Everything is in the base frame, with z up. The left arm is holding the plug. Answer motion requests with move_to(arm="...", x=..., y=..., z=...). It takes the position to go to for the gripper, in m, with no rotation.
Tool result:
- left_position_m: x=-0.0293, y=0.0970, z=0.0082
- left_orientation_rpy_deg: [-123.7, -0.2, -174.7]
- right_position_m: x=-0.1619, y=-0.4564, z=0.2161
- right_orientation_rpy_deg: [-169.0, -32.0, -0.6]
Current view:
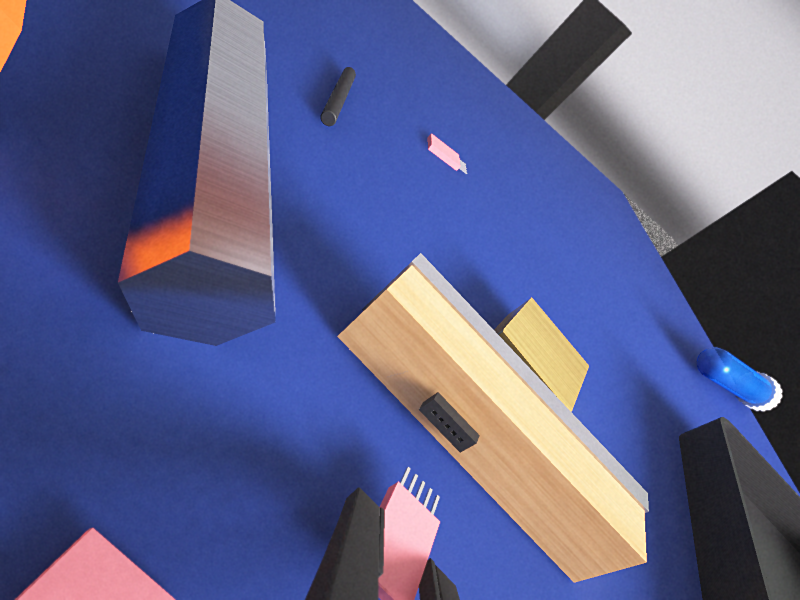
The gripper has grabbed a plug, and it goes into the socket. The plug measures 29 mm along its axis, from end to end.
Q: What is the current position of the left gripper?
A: x=-0.0293, y=0.0970, z=0.0082

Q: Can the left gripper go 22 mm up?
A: move_to(arm="left", x=-0.0293, y=0.0970, z=0.0302)

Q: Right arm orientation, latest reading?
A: [-169.0, -32.0, -0.6]
